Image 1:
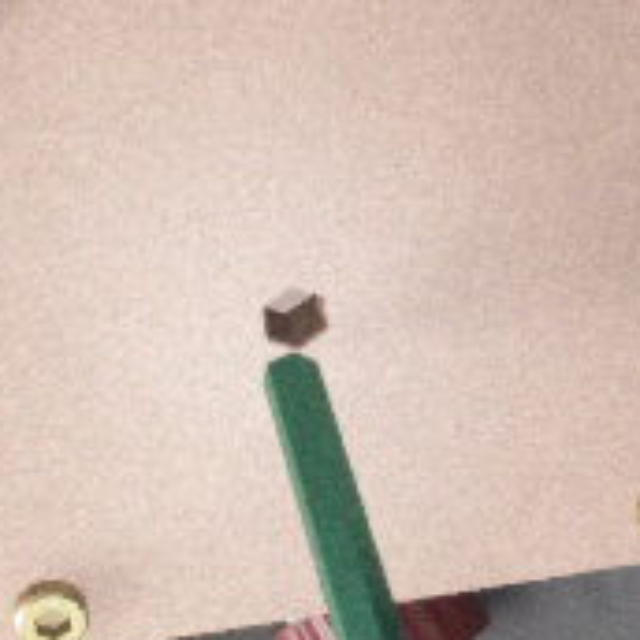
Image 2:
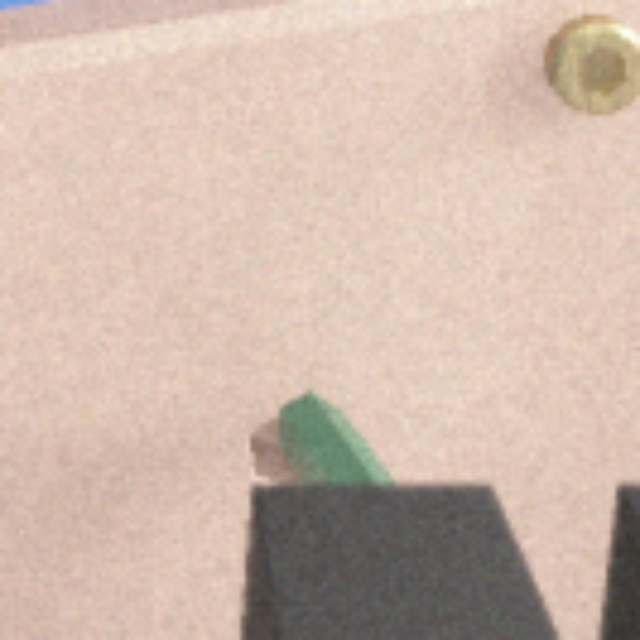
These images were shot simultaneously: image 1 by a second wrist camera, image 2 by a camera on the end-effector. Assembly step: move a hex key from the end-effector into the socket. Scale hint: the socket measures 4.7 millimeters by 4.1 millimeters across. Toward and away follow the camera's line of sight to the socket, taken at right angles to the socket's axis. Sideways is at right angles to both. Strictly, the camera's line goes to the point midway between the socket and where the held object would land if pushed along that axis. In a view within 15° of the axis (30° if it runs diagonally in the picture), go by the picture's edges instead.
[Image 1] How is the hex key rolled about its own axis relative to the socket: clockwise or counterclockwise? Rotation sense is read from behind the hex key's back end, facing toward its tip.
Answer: Clockwise

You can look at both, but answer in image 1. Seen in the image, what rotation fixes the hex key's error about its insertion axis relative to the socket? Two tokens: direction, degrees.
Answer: anticlockwise 9.7

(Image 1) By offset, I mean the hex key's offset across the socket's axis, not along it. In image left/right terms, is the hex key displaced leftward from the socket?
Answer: Yes

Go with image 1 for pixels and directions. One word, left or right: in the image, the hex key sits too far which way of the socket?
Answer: left

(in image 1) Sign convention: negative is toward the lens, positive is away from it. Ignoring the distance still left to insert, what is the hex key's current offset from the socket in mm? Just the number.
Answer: 2.3

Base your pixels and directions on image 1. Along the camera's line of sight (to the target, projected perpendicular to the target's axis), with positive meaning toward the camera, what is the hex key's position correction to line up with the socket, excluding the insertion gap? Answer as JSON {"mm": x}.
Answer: {"mm": 2.3}

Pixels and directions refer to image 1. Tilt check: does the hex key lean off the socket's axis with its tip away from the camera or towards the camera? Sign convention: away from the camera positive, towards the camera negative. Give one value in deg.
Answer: -15.0

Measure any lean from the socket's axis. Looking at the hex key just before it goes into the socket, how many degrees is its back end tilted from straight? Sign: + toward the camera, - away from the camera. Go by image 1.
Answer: -15.0°

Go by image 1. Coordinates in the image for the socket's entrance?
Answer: (296, 318)

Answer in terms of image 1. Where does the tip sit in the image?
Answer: (289, 369)

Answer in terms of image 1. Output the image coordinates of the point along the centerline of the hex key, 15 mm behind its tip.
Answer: (343, 549)

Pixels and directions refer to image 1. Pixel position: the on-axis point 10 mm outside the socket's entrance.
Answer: (331, 398)

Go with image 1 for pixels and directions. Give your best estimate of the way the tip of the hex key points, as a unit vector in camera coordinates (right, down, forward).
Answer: [-0.06, -0.64, 0.76]

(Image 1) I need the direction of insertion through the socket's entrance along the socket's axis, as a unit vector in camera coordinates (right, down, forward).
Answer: [-0.02, -0.42, 0.91]

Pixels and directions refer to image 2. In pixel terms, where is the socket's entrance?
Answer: (288, 452)

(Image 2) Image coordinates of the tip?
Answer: (309, 425)

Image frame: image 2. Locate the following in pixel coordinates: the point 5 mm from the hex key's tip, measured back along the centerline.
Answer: (326, 450)

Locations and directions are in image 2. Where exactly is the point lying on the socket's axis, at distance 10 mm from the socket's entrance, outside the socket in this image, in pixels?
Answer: (327, 554)

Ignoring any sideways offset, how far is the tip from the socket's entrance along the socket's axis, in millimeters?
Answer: 1.9 mm

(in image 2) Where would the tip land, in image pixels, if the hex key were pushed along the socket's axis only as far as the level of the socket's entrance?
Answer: (302, 407)

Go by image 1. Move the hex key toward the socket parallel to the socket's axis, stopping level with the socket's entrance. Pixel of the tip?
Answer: (283, 354)
